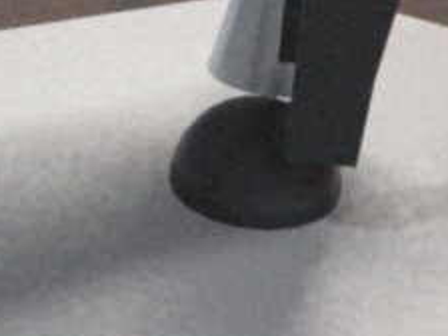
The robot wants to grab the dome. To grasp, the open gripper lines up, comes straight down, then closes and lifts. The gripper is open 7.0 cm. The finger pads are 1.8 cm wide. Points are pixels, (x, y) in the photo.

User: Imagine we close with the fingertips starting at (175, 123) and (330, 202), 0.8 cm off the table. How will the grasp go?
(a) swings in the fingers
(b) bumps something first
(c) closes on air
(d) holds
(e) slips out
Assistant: d
